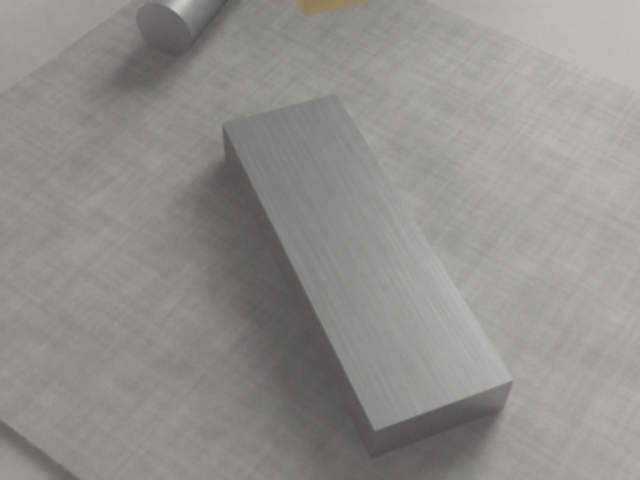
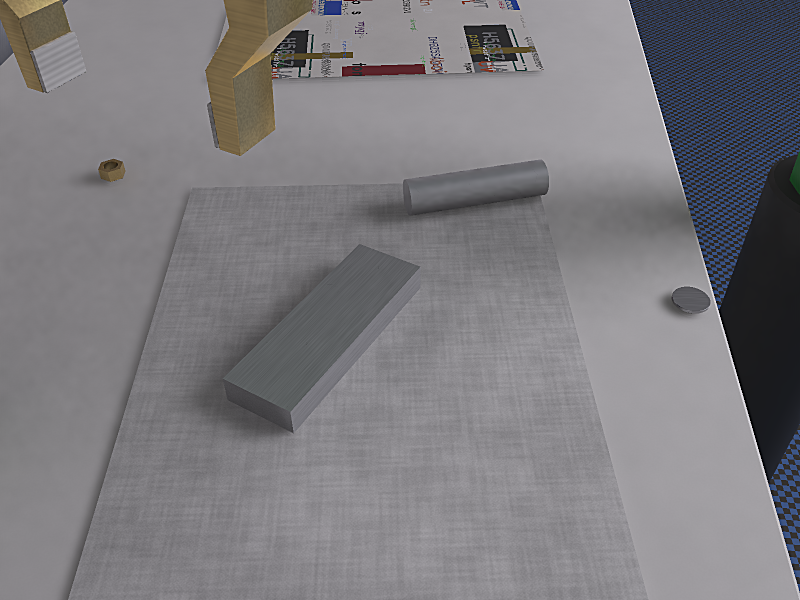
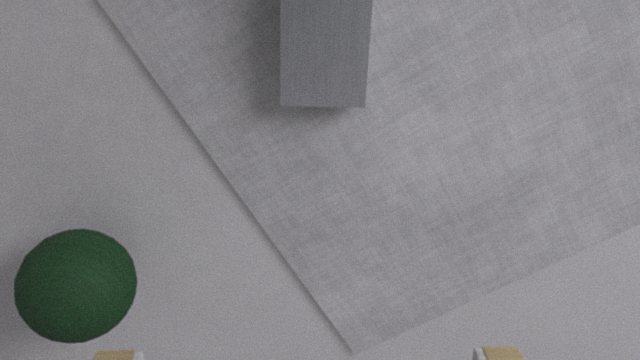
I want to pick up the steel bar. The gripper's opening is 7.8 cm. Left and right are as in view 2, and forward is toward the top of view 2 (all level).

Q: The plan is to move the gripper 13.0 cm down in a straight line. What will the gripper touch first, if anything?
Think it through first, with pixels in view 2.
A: Path of the gripper's tip: [146, 107] to [208, 358]
Height above the table: 18.7 cm to 5.6 cm
Nothing is in the way.
Answer: Nothing
